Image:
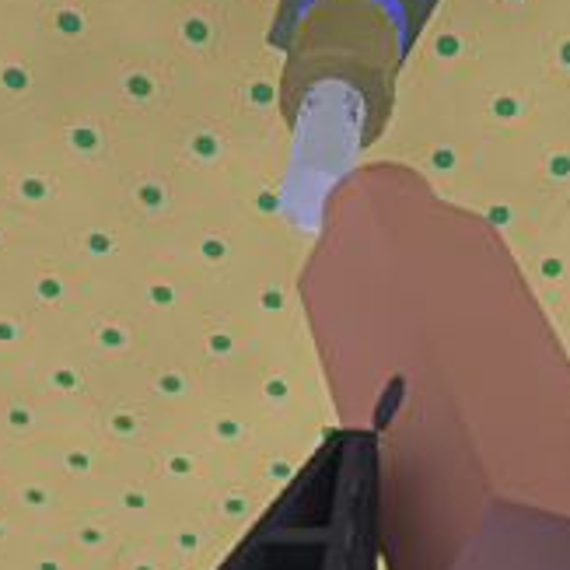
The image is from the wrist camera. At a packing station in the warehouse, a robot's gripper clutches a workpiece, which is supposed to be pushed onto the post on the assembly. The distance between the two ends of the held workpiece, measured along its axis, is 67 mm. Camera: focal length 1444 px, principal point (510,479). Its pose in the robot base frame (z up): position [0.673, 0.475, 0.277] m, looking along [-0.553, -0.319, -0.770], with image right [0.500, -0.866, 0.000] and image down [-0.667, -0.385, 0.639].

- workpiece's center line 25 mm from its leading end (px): (427,327)
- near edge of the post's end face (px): (315,187)
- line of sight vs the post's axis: 30 degrees
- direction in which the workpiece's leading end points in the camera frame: [-0.27, -0.60, 0.75]
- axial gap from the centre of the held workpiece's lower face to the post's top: 13 mm
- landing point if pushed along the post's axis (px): (386,165)
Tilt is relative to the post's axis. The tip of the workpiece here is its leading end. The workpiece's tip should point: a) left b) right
b
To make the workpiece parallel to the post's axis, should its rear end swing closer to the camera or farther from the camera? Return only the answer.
farther
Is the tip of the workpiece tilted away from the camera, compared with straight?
Yes
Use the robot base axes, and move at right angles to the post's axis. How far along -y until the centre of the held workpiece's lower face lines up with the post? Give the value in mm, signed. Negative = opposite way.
-6
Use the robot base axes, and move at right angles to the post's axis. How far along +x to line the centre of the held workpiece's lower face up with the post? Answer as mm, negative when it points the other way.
-10
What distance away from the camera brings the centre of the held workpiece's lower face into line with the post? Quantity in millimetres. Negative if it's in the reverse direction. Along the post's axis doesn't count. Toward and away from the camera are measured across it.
8
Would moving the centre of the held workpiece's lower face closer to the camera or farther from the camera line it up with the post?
farther
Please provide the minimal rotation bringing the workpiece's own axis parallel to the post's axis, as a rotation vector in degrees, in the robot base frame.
[-13, -8, 0]
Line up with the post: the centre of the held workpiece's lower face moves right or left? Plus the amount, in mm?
8 mm left
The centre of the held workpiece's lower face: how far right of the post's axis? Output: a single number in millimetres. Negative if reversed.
8
